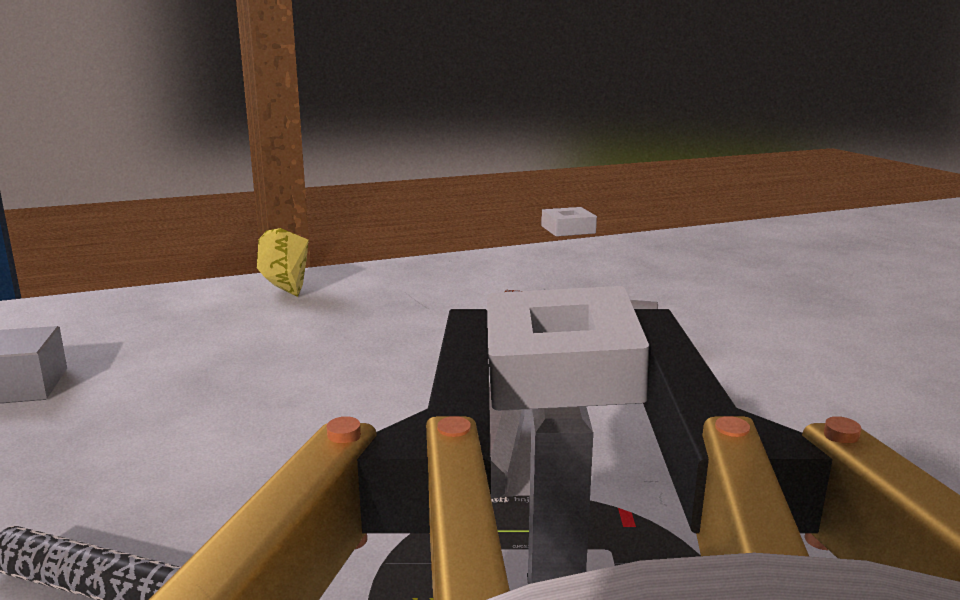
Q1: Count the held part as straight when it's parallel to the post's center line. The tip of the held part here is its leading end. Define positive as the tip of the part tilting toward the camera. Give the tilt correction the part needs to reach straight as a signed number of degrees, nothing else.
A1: 4
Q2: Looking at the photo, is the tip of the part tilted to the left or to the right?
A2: To the right.
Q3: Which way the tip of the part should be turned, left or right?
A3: It should be turned to the left.
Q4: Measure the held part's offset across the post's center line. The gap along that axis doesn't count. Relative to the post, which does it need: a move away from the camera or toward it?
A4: toward
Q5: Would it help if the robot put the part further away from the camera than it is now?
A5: No
